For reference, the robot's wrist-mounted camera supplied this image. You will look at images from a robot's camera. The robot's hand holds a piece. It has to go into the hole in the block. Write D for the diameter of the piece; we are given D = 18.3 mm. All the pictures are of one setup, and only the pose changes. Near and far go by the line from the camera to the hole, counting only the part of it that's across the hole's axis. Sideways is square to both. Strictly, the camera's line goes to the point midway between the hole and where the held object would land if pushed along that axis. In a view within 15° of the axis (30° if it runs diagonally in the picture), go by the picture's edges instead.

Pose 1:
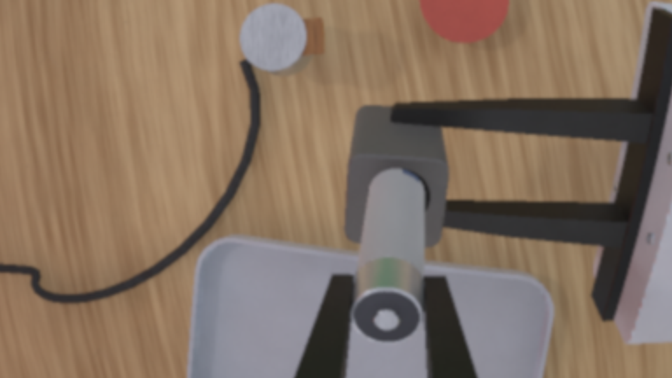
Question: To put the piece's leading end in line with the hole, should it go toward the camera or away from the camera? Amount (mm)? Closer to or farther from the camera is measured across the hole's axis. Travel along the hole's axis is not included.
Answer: Away, 2.4 mm
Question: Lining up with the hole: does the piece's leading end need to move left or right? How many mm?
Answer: Right, 0.8 mm
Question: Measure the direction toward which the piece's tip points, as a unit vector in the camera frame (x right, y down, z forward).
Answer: [0.08, -0.38, 0.92]

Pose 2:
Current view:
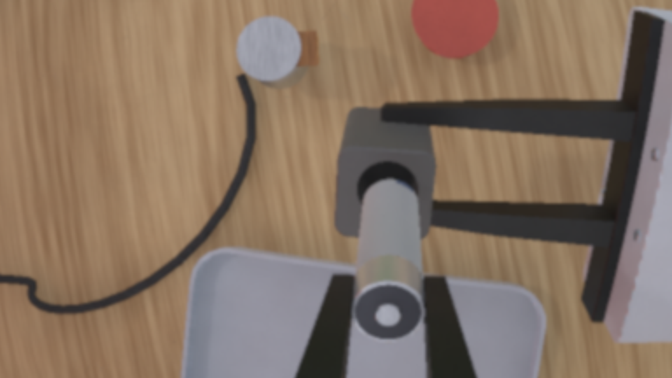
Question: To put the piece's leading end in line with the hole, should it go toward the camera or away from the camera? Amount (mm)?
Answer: Toward, 1.9 mm
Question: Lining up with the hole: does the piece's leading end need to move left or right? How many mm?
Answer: Left, 1.1 mm
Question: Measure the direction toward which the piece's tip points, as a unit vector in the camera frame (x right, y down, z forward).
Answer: [0.04, -0.30, 0.95]

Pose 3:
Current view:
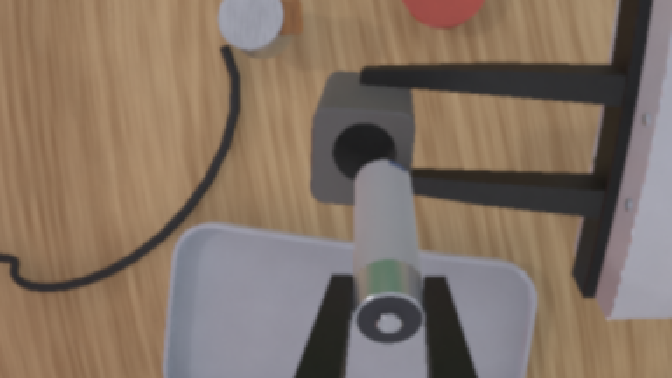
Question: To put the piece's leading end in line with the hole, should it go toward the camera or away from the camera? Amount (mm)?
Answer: Toward, 8.8 mm
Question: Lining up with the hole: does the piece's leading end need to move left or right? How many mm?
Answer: Left, 6.8 mm
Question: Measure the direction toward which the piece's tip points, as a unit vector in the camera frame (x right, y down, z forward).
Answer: [0.00, -0.44, 0.90]

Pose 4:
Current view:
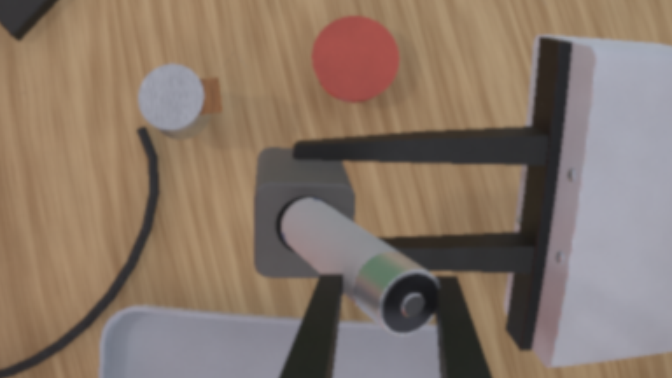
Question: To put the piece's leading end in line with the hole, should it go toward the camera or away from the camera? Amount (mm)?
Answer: Away, 1.9 mm
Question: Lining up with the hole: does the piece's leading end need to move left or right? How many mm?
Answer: 0.0 mm
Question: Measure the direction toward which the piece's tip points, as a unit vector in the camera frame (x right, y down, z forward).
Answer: [-0.47, -0.17, 0.87]

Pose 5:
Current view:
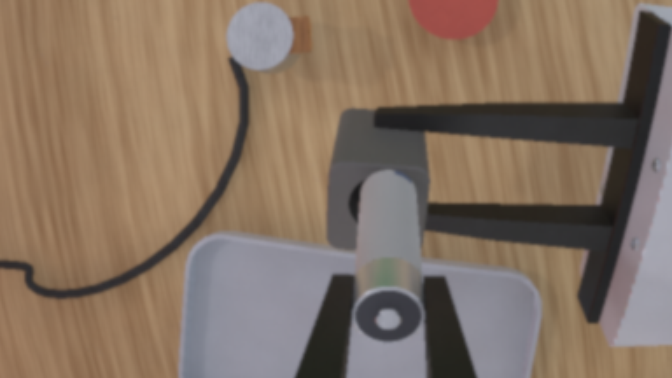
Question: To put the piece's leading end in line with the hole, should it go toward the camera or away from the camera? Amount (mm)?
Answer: Away, 4.3 mm
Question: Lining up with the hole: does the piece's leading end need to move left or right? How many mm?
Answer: Left, 2.7 mm
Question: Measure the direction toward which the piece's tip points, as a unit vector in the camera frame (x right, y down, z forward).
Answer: [0.03, -0.37, 0.93]

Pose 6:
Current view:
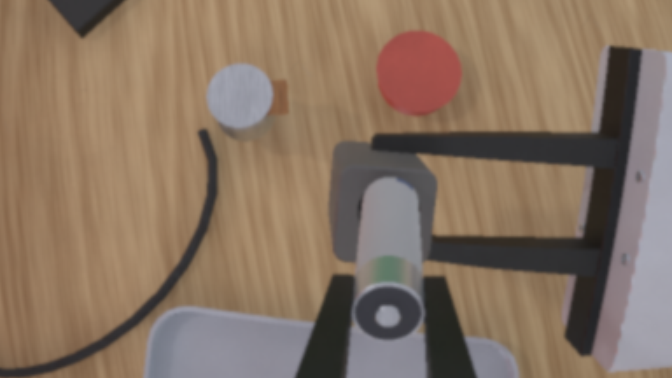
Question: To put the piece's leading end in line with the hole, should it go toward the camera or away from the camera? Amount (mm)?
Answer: Away, 3.2 mm
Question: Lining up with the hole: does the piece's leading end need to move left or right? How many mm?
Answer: Left, 1.7 mm
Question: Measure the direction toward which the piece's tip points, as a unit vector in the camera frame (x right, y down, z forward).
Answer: [0.04, -0.31, 0.95]

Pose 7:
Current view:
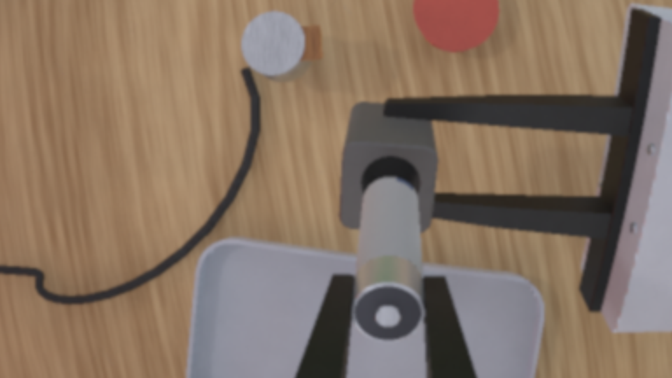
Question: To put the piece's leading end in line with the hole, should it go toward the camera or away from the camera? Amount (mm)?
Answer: 0.0 mm
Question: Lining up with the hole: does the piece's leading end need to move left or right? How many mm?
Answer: 0.0 mm
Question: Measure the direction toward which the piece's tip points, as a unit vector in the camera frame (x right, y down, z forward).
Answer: [0.04, -0.31, 0.95]

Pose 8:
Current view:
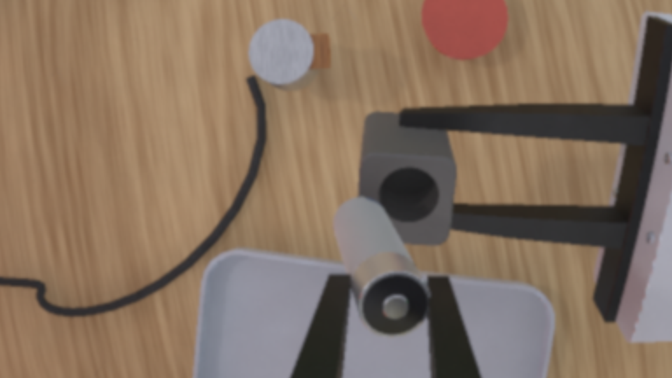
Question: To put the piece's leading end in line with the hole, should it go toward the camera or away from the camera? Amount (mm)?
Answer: Toward, 5.5 mm
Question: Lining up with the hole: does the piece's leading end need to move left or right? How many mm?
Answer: Right, 16.5 mm
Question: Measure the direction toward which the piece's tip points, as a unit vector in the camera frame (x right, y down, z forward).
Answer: [-0.14, -0.17, 0.98]
